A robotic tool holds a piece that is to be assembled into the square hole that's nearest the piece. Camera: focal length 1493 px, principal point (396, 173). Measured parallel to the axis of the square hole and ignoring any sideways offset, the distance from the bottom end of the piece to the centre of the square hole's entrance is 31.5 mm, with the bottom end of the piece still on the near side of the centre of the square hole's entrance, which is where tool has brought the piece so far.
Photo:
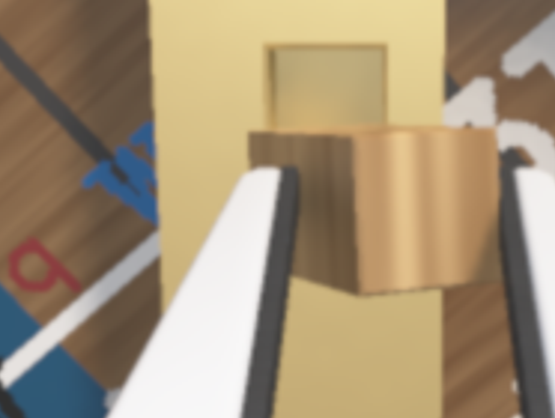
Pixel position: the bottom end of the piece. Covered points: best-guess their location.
(311, 193)
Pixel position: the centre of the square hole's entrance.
(325, 105)
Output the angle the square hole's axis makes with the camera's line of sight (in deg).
13 degrees
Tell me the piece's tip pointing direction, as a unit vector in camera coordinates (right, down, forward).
[-0.40, -0.04, 0.91]
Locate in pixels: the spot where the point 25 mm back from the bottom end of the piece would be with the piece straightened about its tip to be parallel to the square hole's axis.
(294, 276)
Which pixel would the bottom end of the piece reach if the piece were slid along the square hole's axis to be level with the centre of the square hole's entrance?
(326, 120)
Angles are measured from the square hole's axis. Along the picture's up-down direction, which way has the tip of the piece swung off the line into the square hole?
Downward
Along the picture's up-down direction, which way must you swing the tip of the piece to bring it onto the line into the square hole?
Upward
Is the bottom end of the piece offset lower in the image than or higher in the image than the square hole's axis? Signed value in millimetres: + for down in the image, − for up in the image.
2
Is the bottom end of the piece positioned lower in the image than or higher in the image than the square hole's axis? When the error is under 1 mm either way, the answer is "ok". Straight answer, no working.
Lower
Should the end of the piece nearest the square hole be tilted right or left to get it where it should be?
right
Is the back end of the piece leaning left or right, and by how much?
Right, 24°
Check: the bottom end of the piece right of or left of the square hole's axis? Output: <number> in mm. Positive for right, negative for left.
0
